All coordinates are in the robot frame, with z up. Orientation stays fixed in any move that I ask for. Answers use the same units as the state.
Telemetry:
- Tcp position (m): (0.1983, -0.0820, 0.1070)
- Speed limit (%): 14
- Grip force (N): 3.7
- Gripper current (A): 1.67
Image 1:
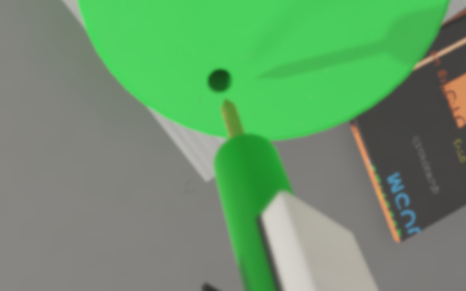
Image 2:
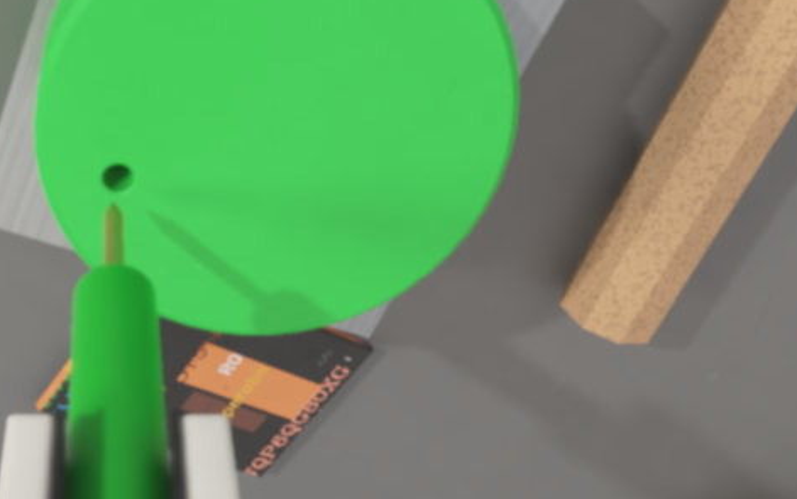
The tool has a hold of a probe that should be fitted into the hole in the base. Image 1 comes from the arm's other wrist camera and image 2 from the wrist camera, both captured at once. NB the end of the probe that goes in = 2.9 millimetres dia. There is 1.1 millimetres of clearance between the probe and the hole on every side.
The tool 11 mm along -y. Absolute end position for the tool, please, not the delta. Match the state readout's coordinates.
(0.1983, -0.0930, 0.1070)
